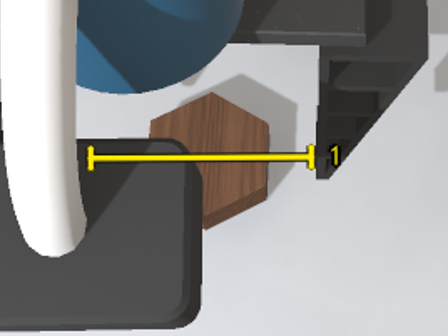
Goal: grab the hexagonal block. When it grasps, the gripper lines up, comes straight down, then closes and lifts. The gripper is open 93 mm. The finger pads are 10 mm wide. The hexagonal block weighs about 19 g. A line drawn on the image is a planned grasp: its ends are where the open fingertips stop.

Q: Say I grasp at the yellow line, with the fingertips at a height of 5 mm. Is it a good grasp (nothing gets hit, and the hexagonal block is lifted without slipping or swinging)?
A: Yes.
